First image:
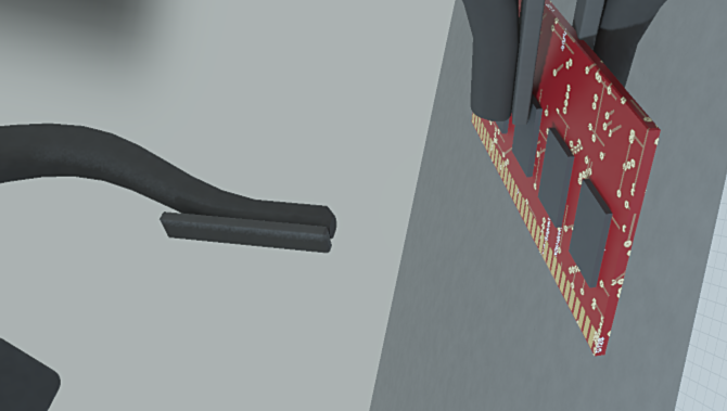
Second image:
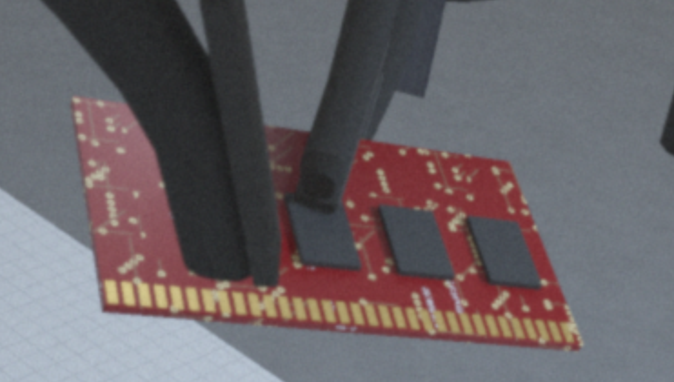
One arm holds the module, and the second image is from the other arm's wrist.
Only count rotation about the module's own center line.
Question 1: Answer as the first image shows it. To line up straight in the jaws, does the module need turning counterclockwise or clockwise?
Clockwise

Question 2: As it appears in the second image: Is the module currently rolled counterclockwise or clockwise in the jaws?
Clockwise

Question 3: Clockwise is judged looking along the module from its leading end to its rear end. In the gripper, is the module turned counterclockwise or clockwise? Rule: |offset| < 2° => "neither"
Clockwise
